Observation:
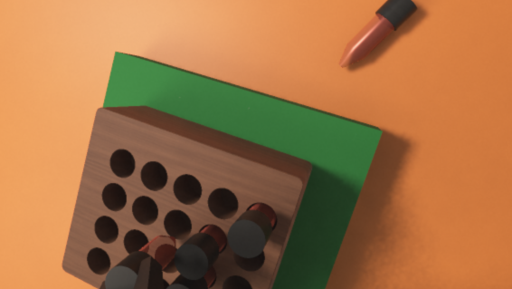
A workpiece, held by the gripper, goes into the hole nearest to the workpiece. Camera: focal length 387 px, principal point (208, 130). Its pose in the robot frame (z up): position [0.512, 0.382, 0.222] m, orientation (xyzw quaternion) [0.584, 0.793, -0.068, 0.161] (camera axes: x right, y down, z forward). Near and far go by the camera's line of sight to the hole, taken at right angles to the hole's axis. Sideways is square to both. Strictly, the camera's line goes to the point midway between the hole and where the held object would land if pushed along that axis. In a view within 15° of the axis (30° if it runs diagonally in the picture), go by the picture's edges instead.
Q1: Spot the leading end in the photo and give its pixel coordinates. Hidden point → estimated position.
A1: (172, 239)
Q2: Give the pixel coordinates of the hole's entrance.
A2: (177, 224)
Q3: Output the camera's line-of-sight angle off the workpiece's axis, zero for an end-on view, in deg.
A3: 30°
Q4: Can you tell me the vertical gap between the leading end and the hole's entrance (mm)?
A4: 4.2 mm
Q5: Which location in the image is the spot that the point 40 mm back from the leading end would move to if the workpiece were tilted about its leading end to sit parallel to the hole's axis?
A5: (122, 280)
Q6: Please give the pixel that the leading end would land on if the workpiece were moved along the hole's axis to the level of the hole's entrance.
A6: (176, 236)
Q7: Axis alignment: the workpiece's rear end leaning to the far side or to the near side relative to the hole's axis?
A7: Near side
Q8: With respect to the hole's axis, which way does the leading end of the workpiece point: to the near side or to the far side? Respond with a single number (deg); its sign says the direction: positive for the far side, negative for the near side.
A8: +2
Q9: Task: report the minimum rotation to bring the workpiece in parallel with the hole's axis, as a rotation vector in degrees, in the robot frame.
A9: [3, 0, 0]
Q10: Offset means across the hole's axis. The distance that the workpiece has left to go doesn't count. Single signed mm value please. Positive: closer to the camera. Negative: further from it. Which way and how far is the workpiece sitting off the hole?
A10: -4.0
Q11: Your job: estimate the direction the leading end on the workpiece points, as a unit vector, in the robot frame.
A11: [0.01, -0.05, -1.00]
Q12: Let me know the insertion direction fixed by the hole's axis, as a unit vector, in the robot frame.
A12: [0.00, 0.00, -1.00]
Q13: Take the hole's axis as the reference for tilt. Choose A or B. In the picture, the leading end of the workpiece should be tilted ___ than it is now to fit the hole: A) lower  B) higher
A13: A
